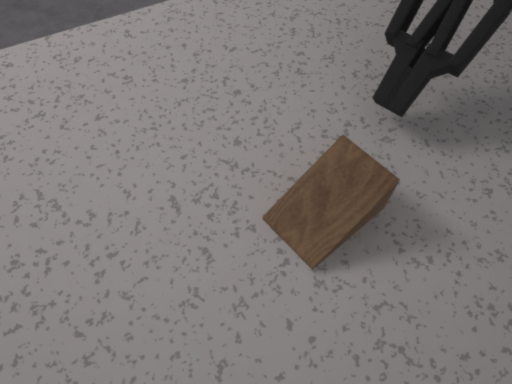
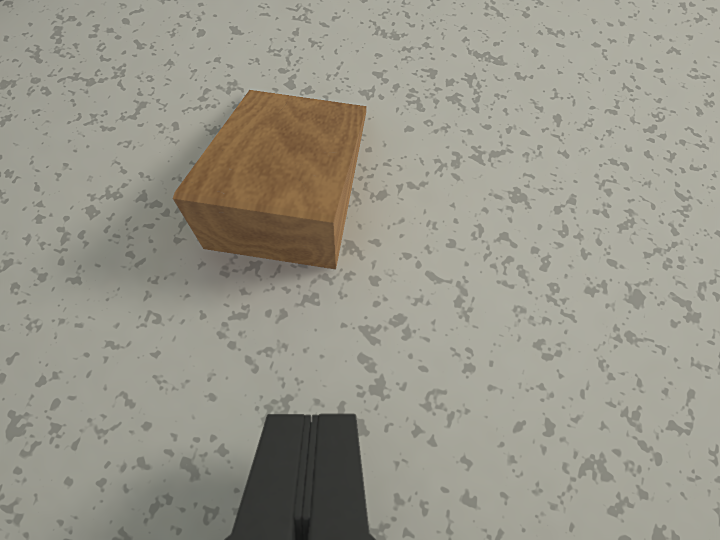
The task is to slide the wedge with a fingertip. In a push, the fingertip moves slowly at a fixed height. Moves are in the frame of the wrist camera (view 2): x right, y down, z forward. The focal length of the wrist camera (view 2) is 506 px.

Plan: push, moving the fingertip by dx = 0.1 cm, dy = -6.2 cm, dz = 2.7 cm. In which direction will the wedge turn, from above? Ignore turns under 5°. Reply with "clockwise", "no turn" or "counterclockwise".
counterclockwise

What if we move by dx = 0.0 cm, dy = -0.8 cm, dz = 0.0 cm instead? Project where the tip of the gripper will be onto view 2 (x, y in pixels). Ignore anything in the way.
(312, 408)

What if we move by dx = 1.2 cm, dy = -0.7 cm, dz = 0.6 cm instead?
(363, 405)

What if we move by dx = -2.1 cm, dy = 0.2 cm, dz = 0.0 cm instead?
(223, 449)
